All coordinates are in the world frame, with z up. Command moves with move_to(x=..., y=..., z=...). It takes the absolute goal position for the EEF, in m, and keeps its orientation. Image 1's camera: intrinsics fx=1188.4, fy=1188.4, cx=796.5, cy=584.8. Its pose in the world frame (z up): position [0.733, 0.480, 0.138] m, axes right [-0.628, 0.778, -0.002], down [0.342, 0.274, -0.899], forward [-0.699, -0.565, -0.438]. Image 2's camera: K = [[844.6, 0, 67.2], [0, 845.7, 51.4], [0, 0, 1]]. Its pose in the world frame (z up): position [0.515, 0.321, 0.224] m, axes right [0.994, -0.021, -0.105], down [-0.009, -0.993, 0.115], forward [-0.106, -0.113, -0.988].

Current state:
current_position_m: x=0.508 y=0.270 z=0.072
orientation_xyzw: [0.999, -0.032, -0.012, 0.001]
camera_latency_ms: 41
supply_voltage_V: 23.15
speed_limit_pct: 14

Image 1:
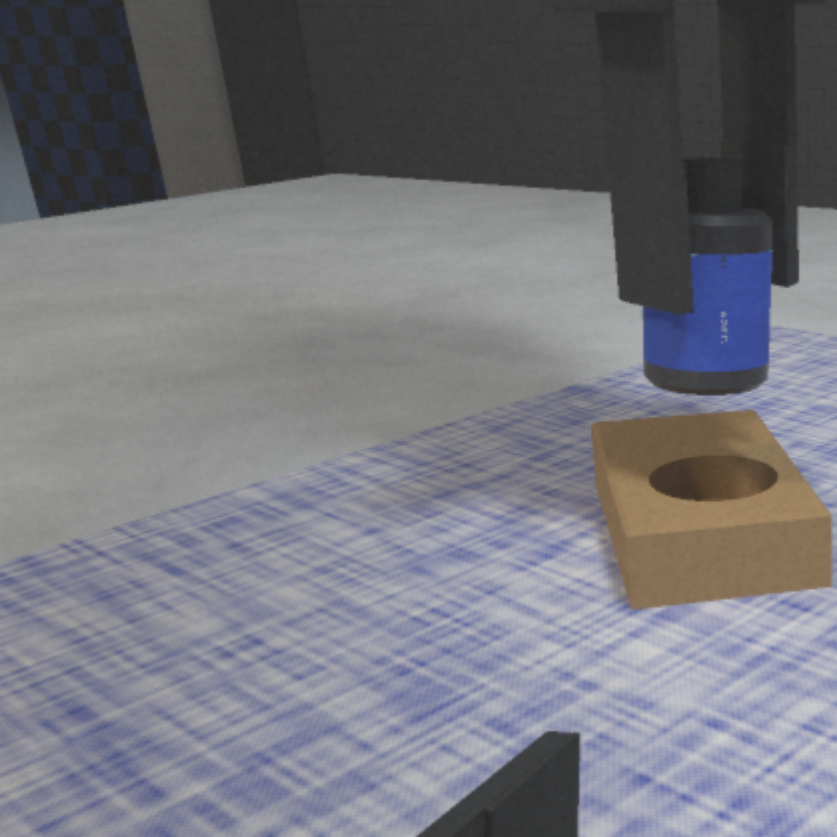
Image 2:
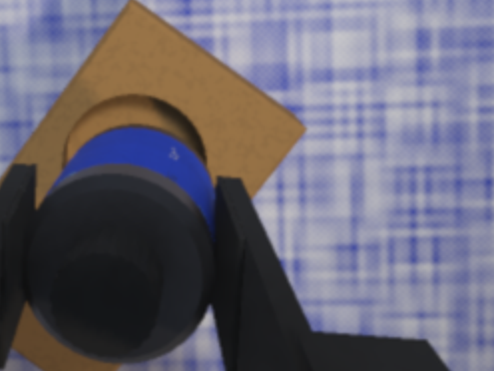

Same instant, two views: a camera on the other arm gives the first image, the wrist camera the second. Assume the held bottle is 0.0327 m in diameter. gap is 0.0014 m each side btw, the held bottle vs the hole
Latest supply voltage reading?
23.15 V
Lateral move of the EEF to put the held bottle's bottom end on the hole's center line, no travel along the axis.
move_to(x=0.506, y=0.270, z=0.072)
